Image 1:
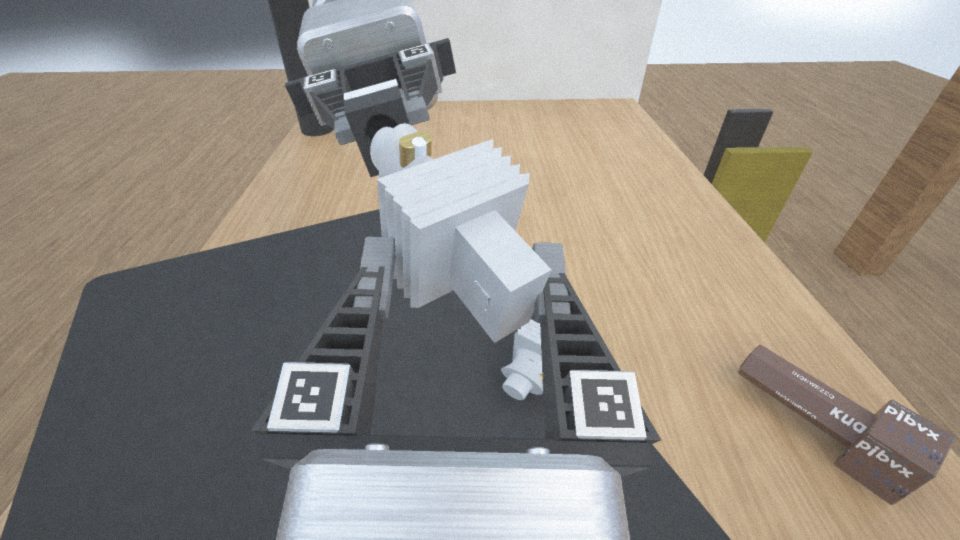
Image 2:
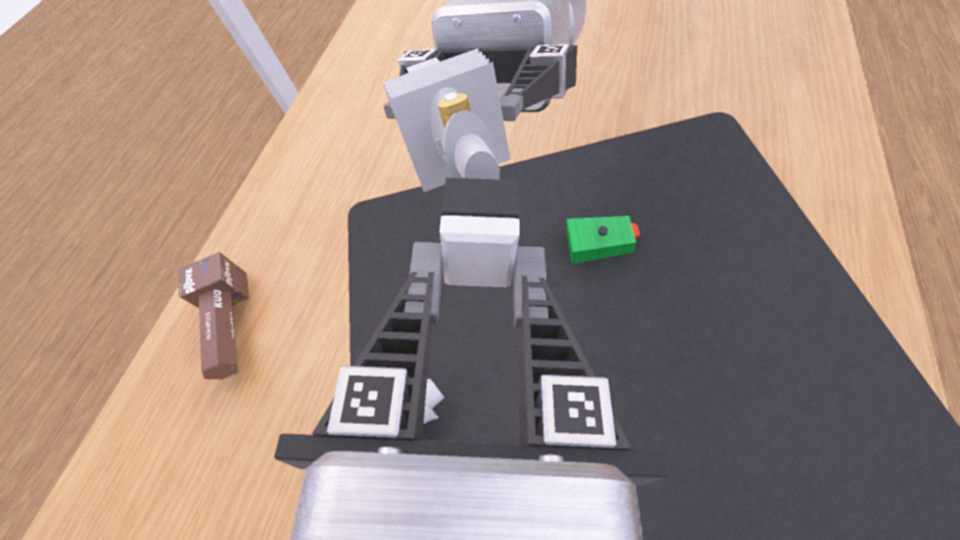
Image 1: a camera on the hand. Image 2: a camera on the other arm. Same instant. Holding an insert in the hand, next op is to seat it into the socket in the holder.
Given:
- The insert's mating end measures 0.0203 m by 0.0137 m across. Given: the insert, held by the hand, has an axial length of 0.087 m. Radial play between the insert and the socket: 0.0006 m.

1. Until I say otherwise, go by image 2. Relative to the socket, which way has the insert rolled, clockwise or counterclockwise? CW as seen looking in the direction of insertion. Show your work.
Across its tip, its midline runs from (466, 180) to (498, 168)
Matched to the socket, that would run from (465, 177) to (499, 171)
So it's rolled about 12° clockwise
=> Clockwise
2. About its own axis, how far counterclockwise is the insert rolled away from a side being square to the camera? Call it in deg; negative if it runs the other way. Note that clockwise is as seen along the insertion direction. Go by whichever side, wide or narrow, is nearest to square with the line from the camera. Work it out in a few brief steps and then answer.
Across its tip, its midline runs from (466, 180) to (498, 168)
Square to the camera, that would run from (467, 184) to (497, 164)
So it's rolled about 16° counterclockwise
=> 16
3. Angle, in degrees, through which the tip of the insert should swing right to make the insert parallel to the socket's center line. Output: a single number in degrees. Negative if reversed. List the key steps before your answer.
Tip at (482, 174)
50 mm back along its center line: (448, 121)
If it were straight, that would be at (486, 88)
The difference has a component of 37.1 px left
At about 2.29 px/mm, that's 37.1 / 2.29 = 16.2 mm
Its back end leans asin(16.2 / 50) = 19° that way, so its tip points right
=> -19
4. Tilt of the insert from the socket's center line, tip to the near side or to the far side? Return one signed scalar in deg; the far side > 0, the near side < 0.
-17
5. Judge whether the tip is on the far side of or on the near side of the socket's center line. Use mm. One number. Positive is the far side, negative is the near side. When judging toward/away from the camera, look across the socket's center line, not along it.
-2.9
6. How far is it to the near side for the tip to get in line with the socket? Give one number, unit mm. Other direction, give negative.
-2.9
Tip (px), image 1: (385, 148)
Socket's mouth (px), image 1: (385, 139)
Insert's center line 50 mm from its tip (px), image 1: (454, 230)
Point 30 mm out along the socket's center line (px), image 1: (392, 175)
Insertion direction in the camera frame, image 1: [-0.23, -0.66, 0.72]
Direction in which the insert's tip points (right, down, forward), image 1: [-0.57, -0.69, 0.45]
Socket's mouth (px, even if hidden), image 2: (480, 208)
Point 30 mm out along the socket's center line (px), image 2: (483, 149)
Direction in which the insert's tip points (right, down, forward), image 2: [0.29, 0.64, -0.71]
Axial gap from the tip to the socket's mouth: 13.7 mm
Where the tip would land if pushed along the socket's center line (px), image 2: (481, 203)
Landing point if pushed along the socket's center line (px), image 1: (382, 133)
